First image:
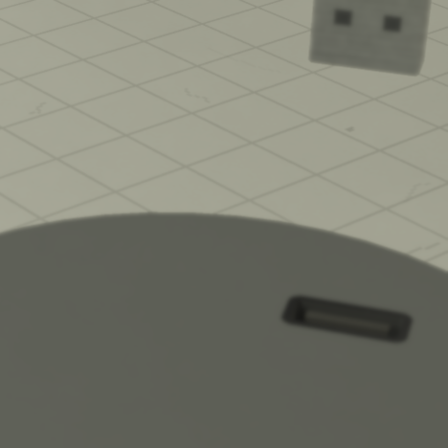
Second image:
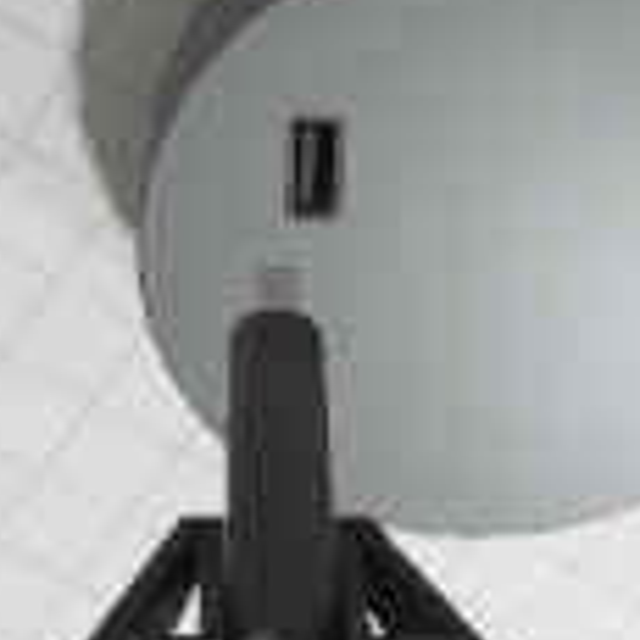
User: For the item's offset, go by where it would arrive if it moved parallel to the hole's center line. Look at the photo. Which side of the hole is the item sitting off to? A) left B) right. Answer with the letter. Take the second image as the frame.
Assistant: A
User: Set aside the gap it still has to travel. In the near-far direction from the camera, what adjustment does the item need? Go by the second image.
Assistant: Move it nearer the camera.
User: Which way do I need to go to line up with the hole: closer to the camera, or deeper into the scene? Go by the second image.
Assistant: Closer to the camera.
